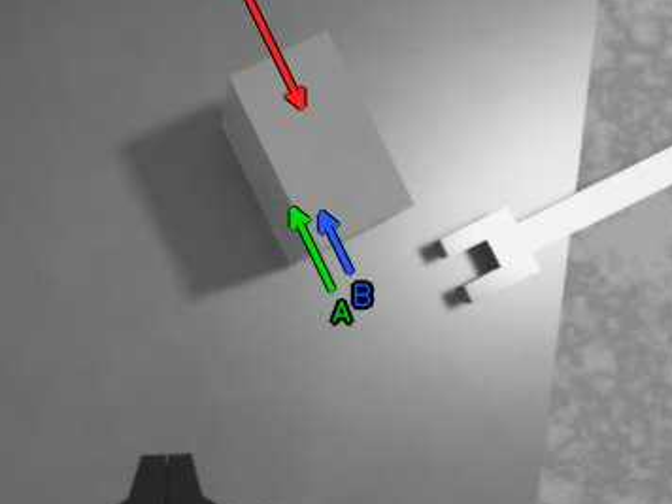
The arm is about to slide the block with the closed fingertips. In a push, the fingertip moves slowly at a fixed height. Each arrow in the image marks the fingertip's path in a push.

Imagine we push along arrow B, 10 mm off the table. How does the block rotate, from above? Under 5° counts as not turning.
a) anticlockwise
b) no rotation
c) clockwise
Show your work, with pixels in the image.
The push goes from (350, 271) to (322, 214).
In the image, it goes mostly up.
The center of mass is at (307, 160). Projected to the push's height, it's at (299, 171).
The push's line passes through the center of mass.
Pushing up, through the center of mass, slides it with almost no turn.
Answer: b
